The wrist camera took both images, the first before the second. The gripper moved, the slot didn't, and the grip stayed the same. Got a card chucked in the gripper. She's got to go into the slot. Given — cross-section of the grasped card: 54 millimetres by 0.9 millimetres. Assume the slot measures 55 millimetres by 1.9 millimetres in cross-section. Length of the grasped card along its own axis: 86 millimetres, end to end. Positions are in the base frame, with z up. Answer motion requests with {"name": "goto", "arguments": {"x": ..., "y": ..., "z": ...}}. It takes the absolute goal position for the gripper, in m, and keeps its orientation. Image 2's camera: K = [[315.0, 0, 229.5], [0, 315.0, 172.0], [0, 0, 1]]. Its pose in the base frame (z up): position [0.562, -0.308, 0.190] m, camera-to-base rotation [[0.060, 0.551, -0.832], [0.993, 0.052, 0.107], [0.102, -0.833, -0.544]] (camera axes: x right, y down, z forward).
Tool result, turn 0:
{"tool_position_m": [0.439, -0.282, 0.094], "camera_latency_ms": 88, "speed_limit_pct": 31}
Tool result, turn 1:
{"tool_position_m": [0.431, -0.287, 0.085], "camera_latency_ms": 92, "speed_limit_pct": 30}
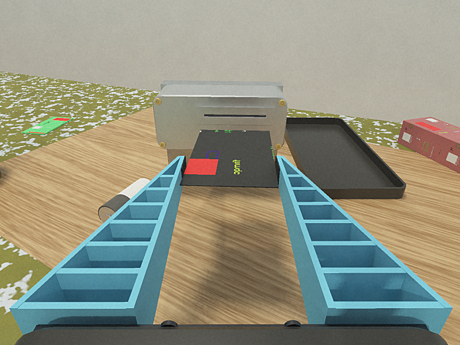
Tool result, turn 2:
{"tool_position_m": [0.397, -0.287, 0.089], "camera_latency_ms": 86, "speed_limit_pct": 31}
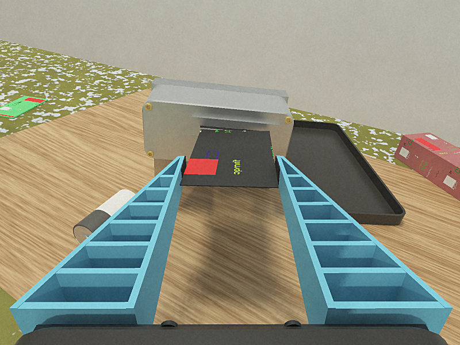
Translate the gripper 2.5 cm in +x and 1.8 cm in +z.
{"name": "goto", "arguments": {"x": 0.422, "y": -0.287, "z": 0.107}}
